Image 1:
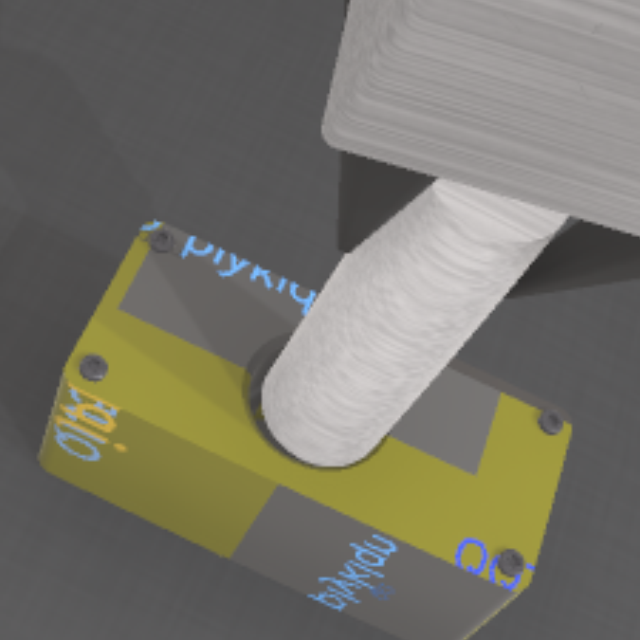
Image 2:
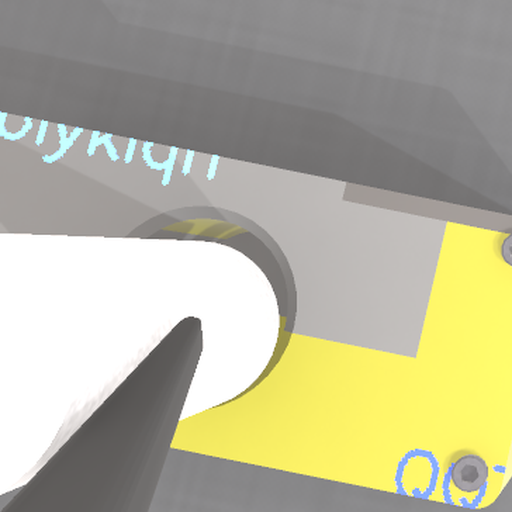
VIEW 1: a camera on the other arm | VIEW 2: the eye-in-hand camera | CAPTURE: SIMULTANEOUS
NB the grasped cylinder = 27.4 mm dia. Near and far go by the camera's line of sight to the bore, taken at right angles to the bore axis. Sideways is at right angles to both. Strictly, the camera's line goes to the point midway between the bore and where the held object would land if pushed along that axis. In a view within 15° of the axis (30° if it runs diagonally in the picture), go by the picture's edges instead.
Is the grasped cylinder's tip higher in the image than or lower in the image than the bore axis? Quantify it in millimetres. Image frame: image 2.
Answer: Lower, 3 mm

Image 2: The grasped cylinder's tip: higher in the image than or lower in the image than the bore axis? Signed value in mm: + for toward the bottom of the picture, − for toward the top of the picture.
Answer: 3

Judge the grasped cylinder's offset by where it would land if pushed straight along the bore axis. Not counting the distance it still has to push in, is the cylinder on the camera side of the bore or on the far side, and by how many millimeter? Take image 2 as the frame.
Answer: On the camera side, 1 mm.

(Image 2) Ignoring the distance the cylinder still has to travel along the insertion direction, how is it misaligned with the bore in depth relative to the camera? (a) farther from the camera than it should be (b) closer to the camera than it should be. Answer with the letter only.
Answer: b

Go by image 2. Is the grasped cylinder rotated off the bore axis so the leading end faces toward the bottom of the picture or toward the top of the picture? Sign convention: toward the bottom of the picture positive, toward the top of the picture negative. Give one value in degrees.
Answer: -2

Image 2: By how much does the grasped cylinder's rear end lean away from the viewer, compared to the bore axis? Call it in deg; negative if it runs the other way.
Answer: -2

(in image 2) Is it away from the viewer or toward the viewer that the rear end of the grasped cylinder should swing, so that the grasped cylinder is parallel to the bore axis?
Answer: Away
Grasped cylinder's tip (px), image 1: (323, 406)
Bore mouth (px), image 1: (318, 399)
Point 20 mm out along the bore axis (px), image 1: (348, 350)
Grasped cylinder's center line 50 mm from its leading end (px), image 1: (415, 284)
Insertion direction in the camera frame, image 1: [-0.10, 0.60, 0.79]
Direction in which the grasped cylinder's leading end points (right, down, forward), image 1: [-0.13, 0.56, 0.82]
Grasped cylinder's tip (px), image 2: (194, 324)
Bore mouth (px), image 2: (194, 307)
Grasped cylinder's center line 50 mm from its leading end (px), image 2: (74, 346)
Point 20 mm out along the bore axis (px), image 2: (149, 307)
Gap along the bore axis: 2 mm
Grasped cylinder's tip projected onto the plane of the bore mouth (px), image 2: (198, 324)
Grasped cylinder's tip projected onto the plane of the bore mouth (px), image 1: (320, 411)

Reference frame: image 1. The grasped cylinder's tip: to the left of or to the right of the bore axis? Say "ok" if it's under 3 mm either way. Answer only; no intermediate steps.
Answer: ok

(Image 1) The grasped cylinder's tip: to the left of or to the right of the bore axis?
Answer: Right
